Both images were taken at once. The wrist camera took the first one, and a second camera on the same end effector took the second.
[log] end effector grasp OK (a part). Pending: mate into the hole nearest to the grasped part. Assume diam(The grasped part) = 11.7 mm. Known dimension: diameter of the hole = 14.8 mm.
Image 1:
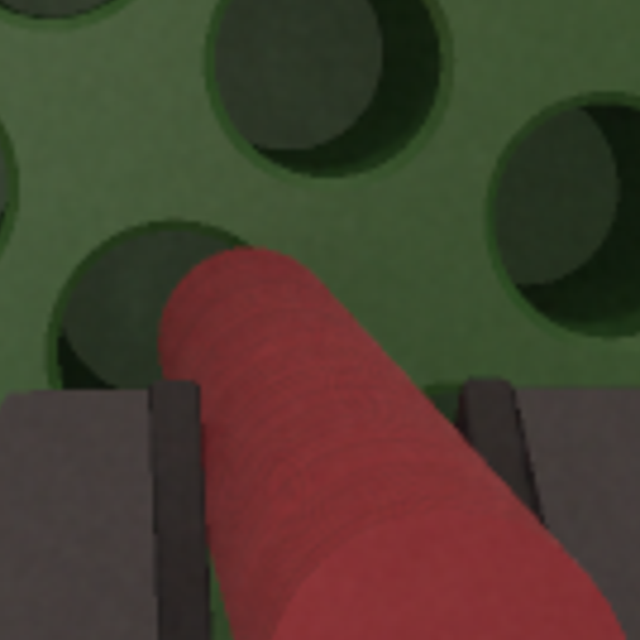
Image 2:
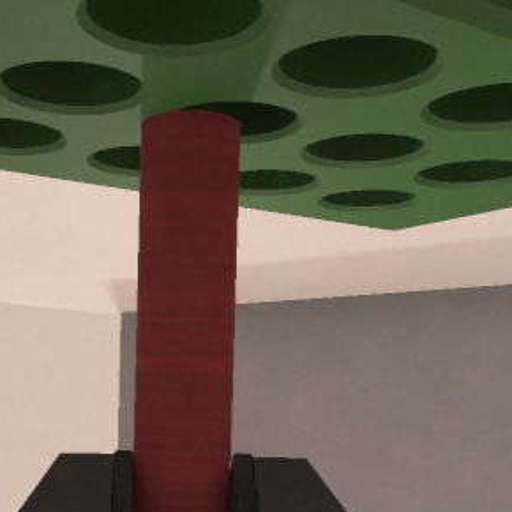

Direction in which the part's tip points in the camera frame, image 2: [0.02, -1.00, -0.05]
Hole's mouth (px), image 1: (174, 352)
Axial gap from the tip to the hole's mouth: 0.2 mm
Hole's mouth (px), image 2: (232, 124)
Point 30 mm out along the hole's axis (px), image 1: (201, 440)
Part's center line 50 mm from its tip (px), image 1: (343, 515)
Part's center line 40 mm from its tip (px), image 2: (181, 464)
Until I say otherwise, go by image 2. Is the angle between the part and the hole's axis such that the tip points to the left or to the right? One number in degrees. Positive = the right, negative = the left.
0
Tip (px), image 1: (250, 342)
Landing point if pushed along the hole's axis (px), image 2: (190, 124)
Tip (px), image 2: (190, 126)
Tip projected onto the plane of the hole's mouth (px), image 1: (250, 342)
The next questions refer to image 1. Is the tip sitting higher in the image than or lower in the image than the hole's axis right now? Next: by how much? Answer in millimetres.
Higher, 0.6 mm
